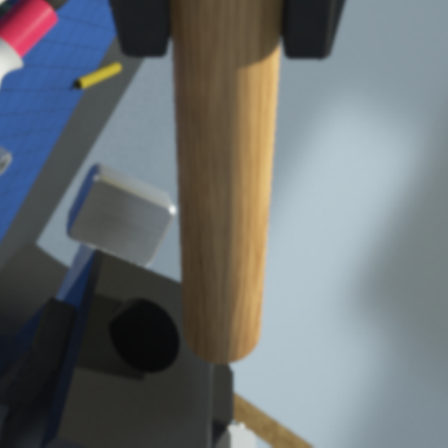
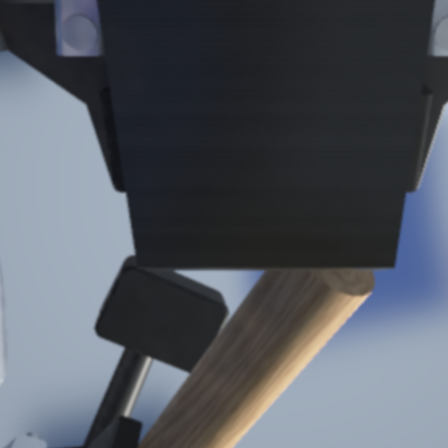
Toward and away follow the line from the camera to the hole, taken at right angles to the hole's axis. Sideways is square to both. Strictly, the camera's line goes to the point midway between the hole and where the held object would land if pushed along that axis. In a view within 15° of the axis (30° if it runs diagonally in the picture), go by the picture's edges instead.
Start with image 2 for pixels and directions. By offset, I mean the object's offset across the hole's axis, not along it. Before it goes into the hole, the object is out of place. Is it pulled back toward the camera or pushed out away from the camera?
Pushed out

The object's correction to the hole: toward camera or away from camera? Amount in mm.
Toward camera, 1.0 mm.

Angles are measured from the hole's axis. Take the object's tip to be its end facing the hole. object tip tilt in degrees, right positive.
29

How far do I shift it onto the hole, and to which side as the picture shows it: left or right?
13.2 mm to the left
